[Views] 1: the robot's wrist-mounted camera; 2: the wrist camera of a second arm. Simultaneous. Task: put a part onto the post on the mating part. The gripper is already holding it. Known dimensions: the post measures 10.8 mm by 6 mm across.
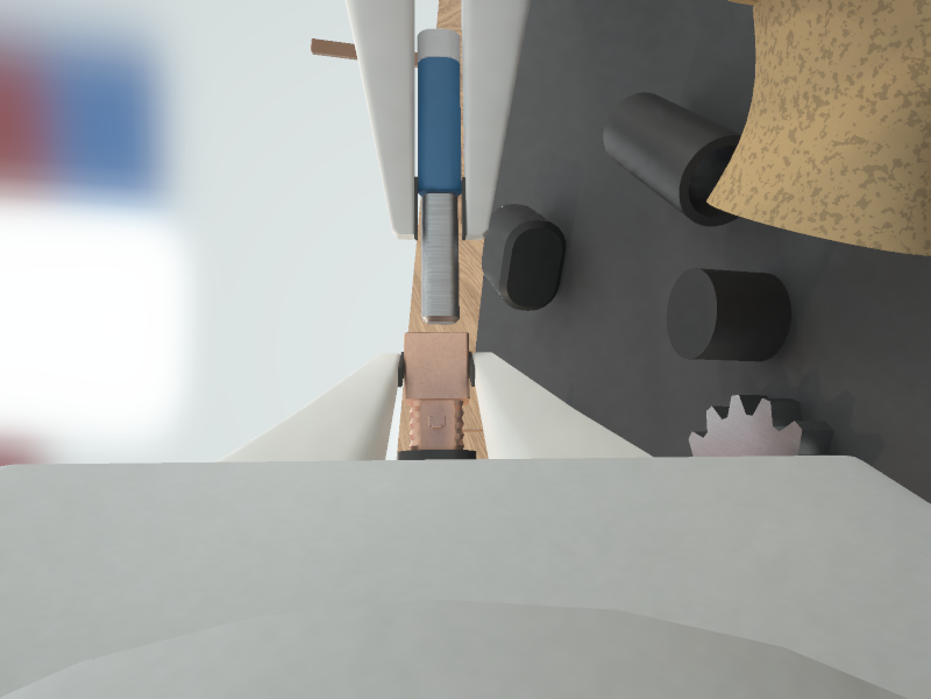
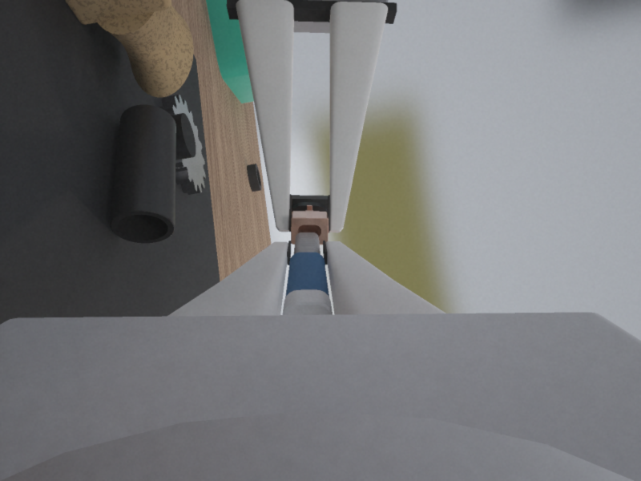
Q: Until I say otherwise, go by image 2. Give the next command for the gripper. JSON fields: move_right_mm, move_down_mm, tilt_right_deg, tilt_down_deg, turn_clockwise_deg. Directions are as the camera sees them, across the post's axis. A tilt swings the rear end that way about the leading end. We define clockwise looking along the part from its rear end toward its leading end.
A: {"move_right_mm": -1.2, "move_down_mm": 2.1, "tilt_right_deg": 0, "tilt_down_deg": 0, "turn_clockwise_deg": 1}
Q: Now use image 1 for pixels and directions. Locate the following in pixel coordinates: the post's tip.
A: x=440, y=323
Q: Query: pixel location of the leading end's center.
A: x=436, y=337
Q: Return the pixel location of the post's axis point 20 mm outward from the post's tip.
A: x=441, y=393
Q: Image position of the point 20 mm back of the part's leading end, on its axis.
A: x=436, y=409
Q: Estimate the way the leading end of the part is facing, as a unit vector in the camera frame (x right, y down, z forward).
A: [-0.01, -0.98, 0.22]
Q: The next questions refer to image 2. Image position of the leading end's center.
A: x=309, y=231
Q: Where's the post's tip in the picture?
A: x=307, y=238
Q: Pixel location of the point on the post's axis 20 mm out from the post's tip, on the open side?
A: x=306, y=229
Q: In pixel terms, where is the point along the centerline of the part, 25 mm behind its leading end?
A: x=309, y=221
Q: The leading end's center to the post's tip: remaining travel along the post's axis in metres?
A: 0.0047 m
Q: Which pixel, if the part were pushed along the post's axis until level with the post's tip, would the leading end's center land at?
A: x=309, y=233
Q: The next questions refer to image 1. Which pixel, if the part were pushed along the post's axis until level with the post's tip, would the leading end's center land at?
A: x=436, y=321
